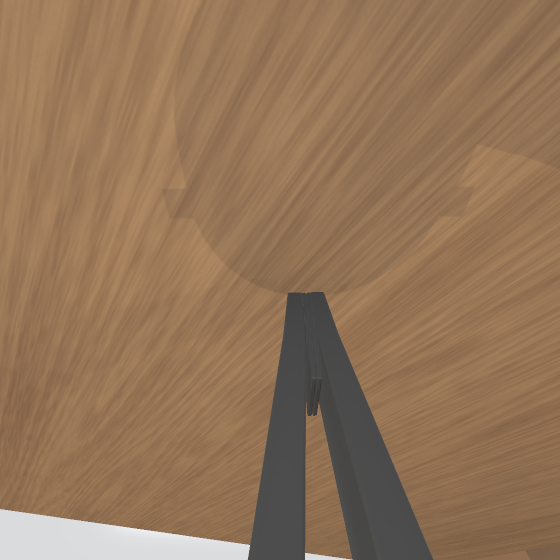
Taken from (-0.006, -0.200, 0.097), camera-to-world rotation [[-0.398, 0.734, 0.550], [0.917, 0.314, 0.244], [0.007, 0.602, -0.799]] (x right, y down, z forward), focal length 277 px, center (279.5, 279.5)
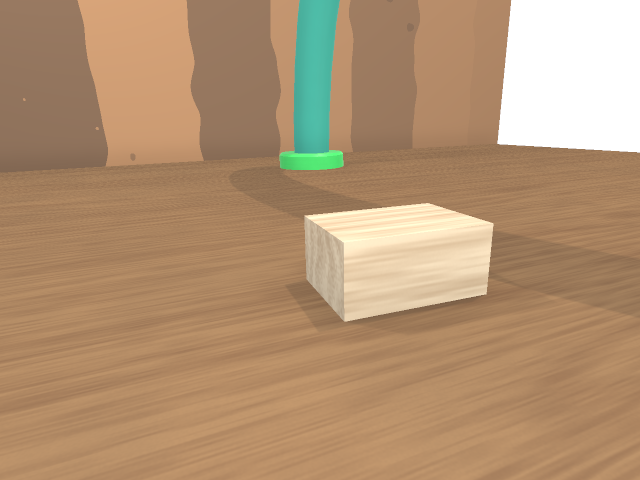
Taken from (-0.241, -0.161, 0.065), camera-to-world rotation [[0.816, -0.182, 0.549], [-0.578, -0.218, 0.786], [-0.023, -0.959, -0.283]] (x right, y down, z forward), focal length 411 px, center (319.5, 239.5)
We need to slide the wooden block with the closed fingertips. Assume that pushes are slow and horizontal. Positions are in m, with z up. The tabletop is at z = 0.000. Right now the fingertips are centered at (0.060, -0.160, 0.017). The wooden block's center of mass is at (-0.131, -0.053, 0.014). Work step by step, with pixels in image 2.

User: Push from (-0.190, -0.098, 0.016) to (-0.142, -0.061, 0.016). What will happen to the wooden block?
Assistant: Center of mass: (392, 253)
Path: (346, 343) to (385, 258)
Looking along the push, its line passes 0.001 m left of the center of mass.
The fingertip meets that side 37° from head-on, so it slides along it, and the force ends up left of the center of mass.
That turns it clockwise.
Answer: It slides, and turns clockwise by about 20° (seen from above).
